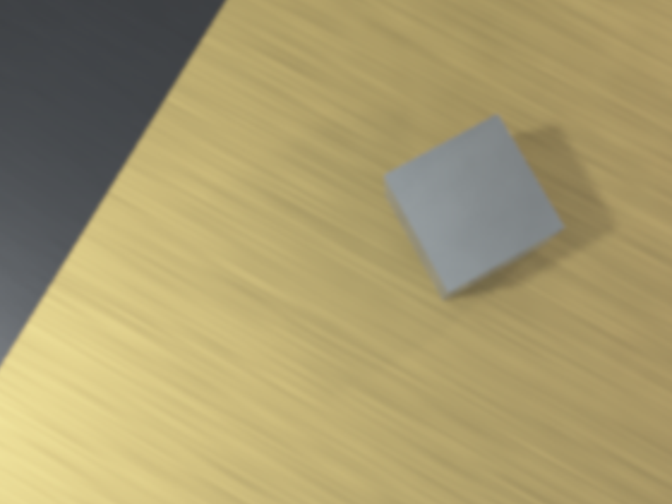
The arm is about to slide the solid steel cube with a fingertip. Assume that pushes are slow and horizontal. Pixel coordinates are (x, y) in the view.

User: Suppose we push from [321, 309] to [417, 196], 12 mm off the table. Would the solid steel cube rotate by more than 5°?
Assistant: Yes.
